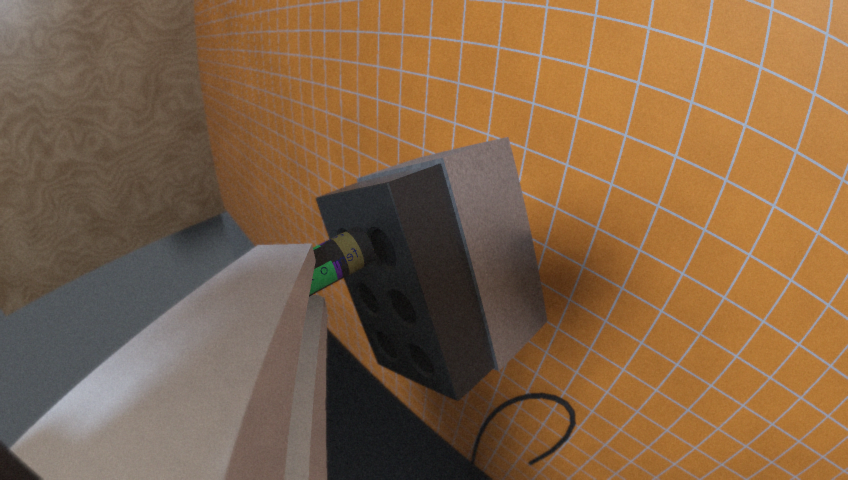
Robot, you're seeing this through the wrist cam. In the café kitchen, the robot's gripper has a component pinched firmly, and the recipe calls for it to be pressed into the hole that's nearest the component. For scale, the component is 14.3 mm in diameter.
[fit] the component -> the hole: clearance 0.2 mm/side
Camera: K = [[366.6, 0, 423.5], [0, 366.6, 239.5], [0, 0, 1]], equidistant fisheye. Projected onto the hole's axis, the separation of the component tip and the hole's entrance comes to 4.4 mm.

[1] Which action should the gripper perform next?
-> Tilt the component's back end 7° nearer to the camera, pivoting on its leading end. Move the component 4 mm toward the bottom of the picture and 1 mm nearer to the camera. Then push it straight in.
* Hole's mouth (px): (380, 249)
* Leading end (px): (364, 244)
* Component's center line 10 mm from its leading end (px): (341, 256)
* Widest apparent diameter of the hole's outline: 40 px
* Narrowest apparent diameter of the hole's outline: 20 px
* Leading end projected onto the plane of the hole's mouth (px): (374, 239)
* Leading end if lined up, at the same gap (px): (371, 253)
